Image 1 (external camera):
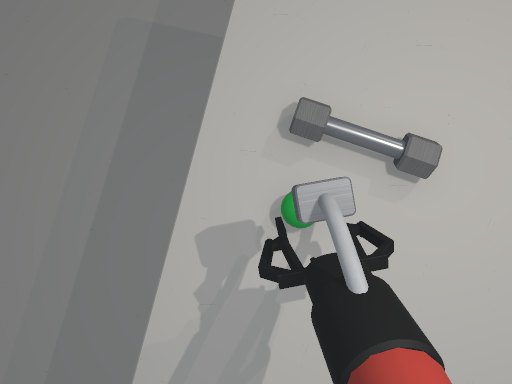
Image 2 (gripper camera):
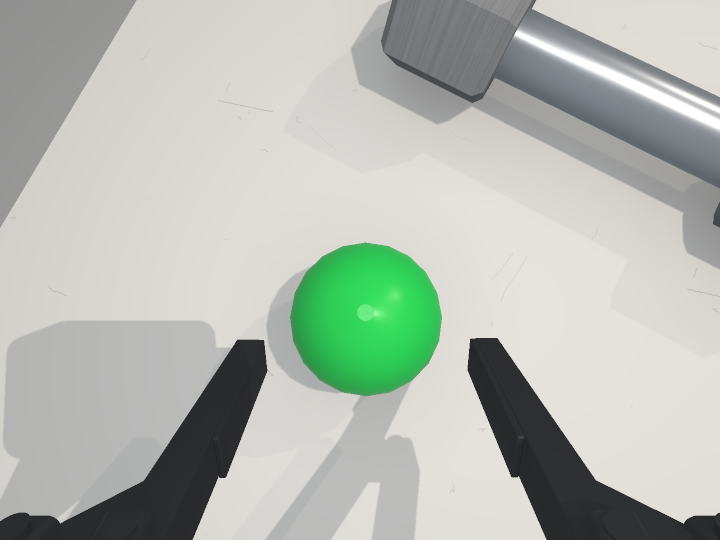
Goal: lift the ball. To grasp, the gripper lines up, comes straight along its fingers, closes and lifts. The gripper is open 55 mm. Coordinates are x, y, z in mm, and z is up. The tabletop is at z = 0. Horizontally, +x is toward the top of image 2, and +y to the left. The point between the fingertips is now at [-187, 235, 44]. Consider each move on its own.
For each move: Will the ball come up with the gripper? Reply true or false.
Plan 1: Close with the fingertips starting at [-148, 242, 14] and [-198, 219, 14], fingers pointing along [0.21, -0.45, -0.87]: true
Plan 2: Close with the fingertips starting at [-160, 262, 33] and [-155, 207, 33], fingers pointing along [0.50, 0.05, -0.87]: false
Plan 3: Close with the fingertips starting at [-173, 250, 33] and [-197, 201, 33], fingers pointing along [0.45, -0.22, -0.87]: false
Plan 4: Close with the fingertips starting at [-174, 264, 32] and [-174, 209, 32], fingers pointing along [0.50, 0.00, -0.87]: true
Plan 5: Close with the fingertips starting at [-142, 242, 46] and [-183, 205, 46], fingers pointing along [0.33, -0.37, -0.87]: false
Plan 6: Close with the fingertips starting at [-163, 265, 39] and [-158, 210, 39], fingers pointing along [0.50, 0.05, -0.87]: false
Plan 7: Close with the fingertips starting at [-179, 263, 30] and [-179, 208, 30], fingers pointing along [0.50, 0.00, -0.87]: true
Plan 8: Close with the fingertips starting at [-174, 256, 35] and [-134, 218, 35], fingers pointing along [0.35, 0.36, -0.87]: false
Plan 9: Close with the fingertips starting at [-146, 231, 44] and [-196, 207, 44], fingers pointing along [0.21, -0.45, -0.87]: false
